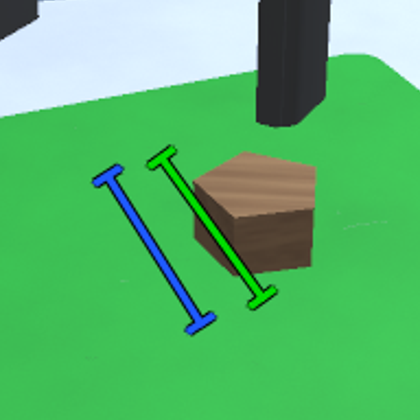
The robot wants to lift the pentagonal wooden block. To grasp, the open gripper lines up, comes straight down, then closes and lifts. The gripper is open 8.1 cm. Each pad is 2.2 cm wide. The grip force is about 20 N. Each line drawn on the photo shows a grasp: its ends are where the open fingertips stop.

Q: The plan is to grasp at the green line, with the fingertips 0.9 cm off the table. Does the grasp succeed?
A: Yes
